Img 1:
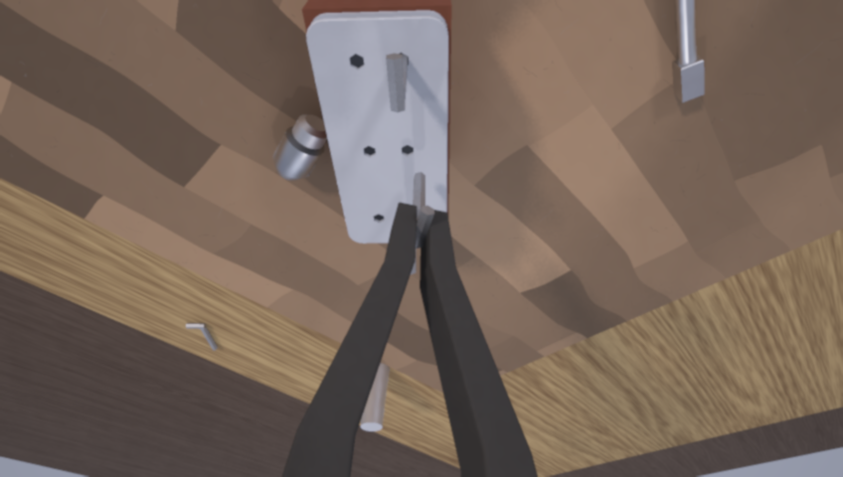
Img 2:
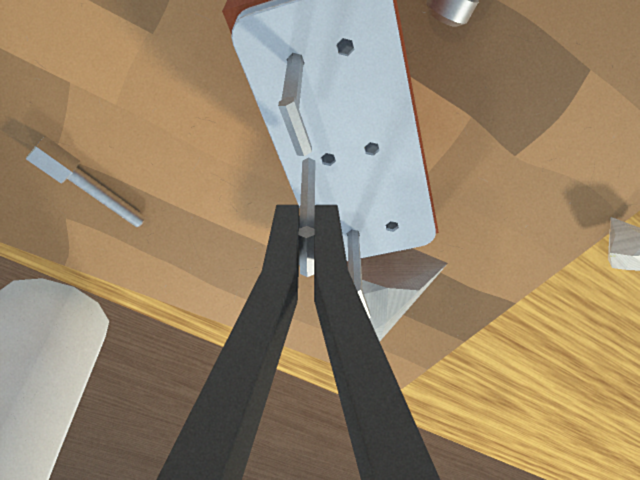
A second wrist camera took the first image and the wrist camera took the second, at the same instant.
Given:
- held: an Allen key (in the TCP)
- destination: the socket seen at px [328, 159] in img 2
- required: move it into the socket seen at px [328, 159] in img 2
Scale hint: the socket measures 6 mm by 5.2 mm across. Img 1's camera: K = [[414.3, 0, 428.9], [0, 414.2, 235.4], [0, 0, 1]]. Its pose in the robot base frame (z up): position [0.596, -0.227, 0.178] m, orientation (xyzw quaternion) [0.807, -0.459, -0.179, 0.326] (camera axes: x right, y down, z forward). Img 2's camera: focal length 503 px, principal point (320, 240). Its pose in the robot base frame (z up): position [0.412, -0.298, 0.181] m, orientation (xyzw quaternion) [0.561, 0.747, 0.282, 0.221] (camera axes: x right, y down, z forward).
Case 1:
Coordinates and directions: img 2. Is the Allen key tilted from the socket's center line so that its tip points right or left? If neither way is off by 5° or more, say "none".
none
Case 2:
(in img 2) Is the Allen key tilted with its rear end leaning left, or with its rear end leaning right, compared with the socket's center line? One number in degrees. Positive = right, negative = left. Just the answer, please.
1
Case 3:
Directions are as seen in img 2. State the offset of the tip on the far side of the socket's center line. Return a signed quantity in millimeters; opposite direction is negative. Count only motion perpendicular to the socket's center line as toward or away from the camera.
-4.6
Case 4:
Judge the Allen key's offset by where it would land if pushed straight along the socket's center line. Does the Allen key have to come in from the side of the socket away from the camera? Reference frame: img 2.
No
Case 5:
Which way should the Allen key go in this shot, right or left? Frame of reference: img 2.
It should go right.
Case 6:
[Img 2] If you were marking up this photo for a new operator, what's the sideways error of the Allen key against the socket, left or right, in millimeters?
Left, 6.8 mm
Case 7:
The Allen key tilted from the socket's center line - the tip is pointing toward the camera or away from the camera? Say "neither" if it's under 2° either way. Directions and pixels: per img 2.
neither
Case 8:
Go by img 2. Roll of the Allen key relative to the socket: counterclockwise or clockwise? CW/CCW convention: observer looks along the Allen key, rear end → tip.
Clockwise
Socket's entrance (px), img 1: (407, 150)
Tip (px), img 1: (419, 176)
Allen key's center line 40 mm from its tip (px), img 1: (417, 241)
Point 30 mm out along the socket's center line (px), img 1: (405, 193)
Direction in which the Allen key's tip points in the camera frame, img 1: [0.00, -0.68, 0.73]
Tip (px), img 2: (308, 163)
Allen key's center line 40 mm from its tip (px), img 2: (306, 242)
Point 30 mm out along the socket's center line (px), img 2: (327, 210)
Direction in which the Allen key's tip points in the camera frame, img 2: [0.00, -0.68, 0.73]
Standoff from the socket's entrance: 9.8 mm
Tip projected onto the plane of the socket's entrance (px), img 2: (309, 148)
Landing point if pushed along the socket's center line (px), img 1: (419, 163)
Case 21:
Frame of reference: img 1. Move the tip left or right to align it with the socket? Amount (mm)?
Left, 5.5 mm
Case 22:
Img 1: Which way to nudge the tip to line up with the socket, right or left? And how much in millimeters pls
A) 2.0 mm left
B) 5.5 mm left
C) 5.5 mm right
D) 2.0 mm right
B
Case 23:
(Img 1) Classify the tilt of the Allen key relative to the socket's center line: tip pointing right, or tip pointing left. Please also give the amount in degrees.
Right, 1°
